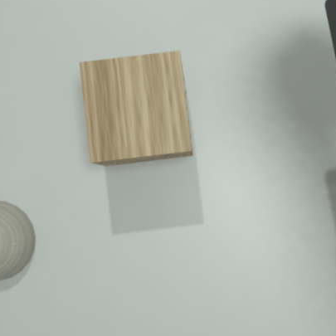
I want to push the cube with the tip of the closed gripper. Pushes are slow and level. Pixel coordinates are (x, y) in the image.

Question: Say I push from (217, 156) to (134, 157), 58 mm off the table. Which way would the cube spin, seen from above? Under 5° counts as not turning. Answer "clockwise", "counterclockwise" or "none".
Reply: clockwise
